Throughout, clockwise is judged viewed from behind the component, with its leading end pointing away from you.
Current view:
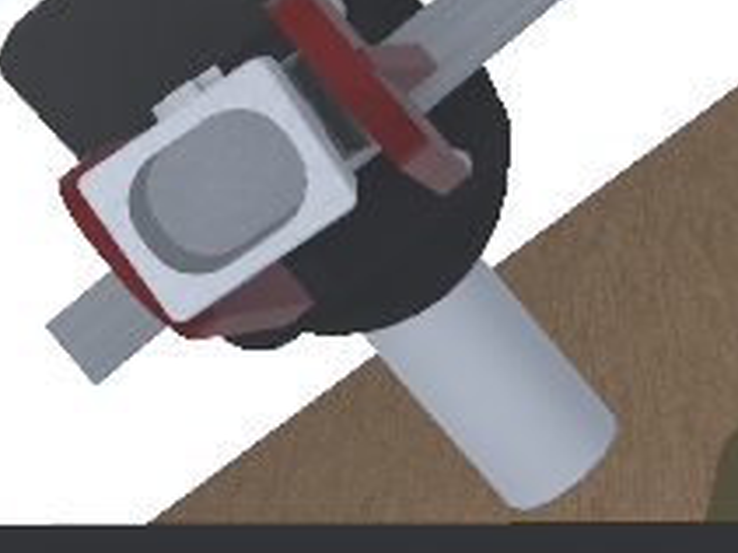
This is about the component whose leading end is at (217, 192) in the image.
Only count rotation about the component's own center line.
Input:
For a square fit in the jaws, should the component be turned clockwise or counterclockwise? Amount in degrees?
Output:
clockwise, 6°
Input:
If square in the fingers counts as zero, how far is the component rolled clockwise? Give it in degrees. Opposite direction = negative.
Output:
-6
